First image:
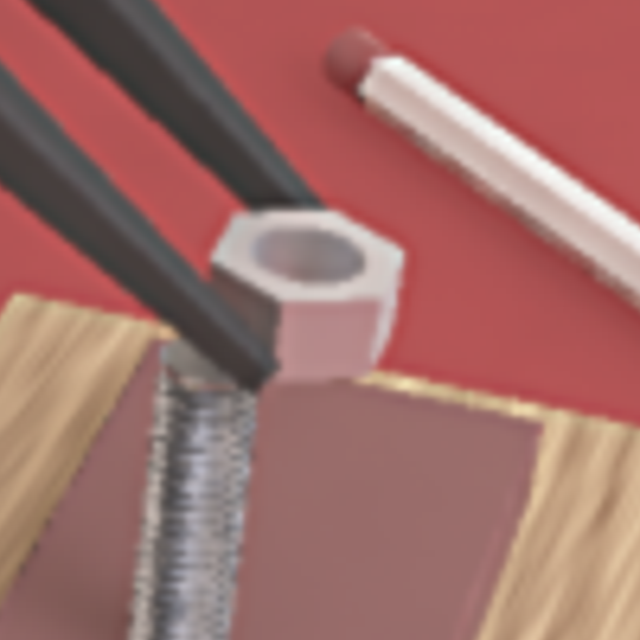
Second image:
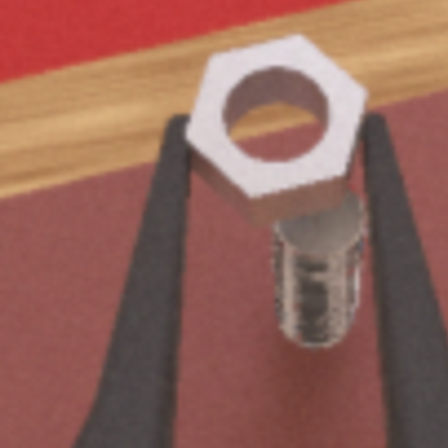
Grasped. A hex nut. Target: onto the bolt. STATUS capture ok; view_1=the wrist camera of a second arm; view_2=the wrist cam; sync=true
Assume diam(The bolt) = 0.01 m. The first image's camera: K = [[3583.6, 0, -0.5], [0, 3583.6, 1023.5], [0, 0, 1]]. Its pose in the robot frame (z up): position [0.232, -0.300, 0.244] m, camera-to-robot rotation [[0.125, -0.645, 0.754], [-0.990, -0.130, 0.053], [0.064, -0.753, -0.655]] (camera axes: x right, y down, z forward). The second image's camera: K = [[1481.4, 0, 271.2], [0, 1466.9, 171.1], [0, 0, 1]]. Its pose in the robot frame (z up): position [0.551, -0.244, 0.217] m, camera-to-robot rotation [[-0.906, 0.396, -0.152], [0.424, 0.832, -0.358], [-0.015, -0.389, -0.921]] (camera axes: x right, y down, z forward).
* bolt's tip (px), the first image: x=211, y=358
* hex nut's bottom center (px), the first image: x=295, y=337
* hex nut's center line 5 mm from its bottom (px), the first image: x=302, y=289
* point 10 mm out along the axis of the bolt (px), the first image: x=222, y=262
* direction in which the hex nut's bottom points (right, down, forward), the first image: [-0.08, 0.75, 0.65]
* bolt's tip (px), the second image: x=319, y=214
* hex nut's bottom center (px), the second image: x=278, y=149
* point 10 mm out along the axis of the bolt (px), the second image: x=320, y=177
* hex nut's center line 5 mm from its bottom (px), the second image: x=277, y=129
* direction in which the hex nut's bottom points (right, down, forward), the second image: [0.03, 0.40, 0.91]
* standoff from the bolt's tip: 2.6 mm
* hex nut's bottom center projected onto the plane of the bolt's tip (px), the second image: x=278, y=159
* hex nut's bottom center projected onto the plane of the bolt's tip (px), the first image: x=292, y=361
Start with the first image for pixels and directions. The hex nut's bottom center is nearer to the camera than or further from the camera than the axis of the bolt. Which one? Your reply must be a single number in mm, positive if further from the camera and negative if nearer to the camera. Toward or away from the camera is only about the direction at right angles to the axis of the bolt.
1.1
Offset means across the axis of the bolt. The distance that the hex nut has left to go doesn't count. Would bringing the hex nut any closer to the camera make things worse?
No
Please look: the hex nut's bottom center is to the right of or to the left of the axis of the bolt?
right
